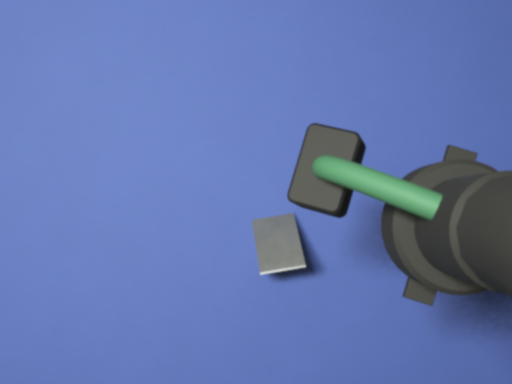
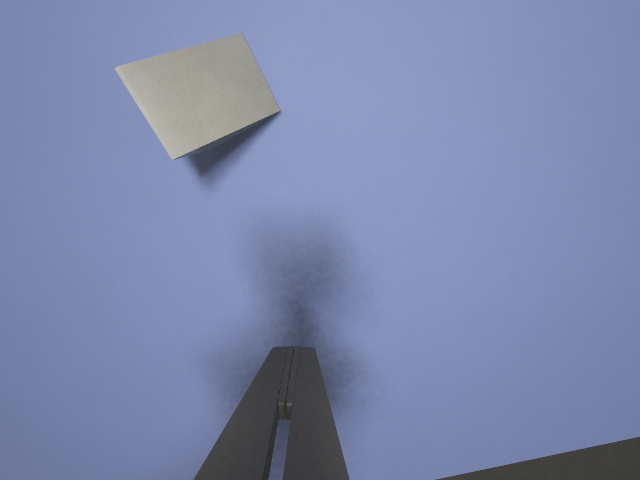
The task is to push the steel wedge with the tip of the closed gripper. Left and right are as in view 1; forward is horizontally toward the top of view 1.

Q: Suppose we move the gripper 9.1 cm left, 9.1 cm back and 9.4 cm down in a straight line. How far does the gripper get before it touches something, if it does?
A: All the way
